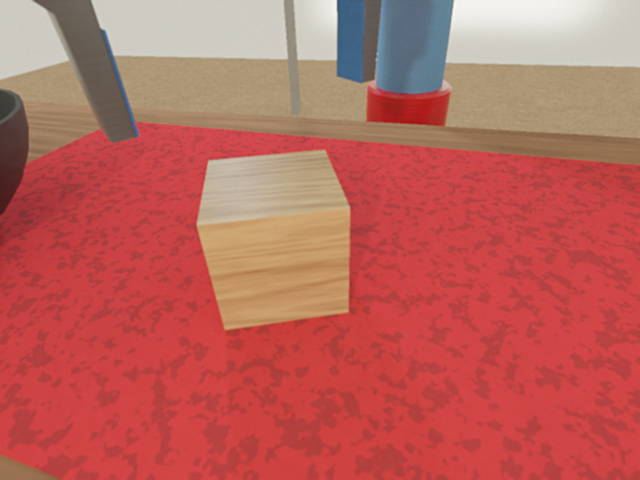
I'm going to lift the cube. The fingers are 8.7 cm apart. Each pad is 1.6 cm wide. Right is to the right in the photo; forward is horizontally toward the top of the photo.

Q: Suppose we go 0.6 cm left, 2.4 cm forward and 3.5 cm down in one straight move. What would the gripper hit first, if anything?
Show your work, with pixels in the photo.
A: Path of the gripper's tip: [256, 101] to [259, 163]
Height above the table: 9.1 cm to 5.6 cm
Nothing is in the way.
Answer: Nothing
